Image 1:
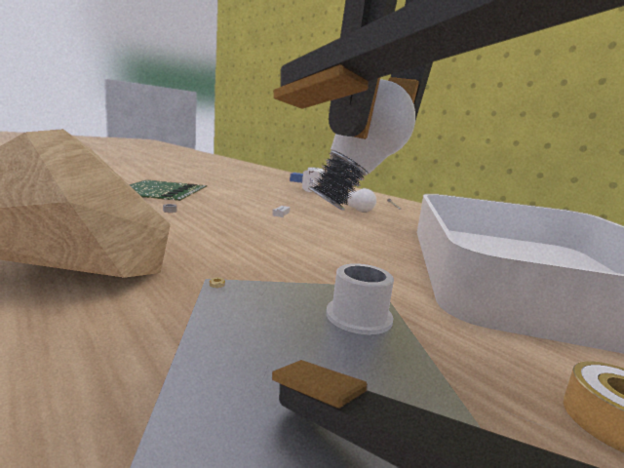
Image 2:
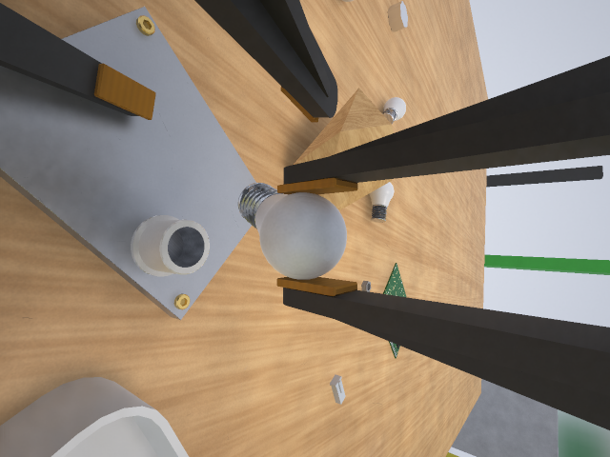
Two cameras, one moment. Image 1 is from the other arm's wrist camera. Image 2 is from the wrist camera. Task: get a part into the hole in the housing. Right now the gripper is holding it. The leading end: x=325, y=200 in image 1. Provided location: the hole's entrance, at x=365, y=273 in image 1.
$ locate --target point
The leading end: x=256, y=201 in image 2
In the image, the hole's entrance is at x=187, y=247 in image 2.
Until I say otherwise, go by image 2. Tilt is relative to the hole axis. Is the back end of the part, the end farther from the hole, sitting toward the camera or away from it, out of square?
Toward the camera

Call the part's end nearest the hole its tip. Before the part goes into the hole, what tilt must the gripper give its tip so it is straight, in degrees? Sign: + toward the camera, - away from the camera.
+17.7°

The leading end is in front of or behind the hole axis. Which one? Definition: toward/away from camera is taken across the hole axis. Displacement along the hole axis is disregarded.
Behind

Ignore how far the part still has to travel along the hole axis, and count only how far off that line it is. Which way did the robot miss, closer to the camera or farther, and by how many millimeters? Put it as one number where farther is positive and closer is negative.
+9 mm

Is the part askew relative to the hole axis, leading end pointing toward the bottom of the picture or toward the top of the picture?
Up
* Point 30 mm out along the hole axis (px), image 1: x=377, y=188
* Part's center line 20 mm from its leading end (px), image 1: x=360, y=145
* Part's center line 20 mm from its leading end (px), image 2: x=286, y=223
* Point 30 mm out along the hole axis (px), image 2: x=244, y=250
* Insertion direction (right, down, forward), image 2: [-0.81, 0.00, 0.59]
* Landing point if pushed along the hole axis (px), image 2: x=208, y=205
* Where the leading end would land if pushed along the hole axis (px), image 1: x=317, y=276

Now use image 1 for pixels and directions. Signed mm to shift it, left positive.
-16 mm

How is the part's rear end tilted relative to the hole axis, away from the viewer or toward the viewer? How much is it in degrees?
12.2° away
